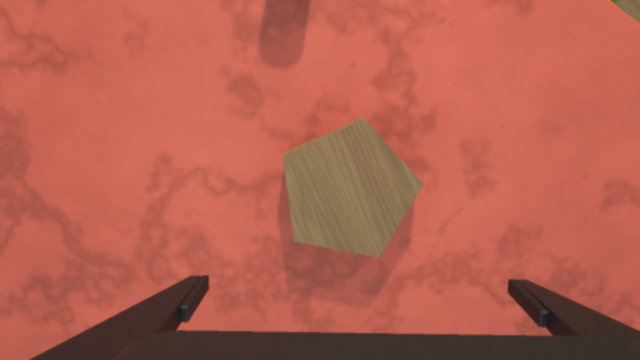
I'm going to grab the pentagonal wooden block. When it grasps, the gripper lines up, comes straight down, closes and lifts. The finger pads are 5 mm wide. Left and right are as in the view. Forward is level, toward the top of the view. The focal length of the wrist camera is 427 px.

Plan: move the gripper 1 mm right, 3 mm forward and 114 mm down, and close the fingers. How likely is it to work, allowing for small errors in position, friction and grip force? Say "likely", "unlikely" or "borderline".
borderline

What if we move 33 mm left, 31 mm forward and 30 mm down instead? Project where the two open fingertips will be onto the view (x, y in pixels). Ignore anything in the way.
(141, 173) and (393, 175)

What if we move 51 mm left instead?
(57, 280) and (350, 284)

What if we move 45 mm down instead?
(237, 237) and (464, 240)
